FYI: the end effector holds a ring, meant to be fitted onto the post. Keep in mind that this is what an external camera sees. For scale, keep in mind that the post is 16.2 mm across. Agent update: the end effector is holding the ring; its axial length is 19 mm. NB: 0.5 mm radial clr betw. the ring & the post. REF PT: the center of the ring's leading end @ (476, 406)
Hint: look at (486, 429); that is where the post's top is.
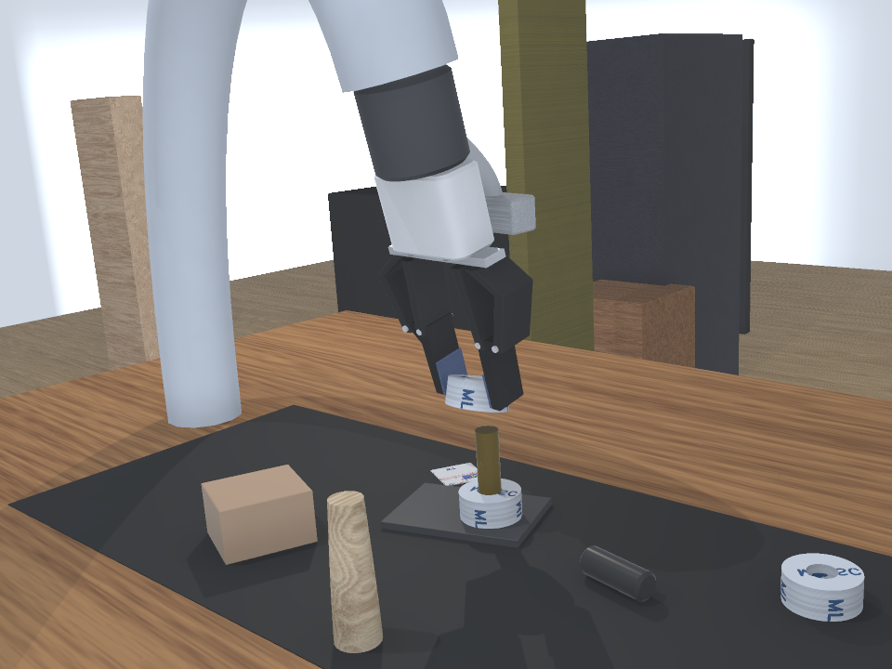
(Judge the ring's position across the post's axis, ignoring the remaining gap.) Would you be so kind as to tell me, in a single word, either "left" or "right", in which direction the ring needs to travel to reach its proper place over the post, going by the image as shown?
right
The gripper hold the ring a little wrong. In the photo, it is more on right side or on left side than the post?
Left side
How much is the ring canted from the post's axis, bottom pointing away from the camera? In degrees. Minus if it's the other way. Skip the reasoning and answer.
-10
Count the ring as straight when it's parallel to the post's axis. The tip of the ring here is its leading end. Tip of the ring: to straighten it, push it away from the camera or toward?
Away
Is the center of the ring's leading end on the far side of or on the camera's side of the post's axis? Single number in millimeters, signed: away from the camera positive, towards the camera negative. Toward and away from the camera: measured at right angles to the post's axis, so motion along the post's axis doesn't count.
+1.9
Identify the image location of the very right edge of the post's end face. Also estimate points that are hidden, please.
(498, 429)
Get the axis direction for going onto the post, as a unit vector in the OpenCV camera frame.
[0.06, 0.97, 0.24]
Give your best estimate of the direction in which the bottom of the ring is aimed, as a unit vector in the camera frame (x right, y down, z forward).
[-0.11, 0.99, 0.06]
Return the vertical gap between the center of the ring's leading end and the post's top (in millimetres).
16.3
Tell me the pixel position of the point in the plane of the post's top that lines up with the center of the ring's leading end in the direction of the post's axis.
(478, 429)
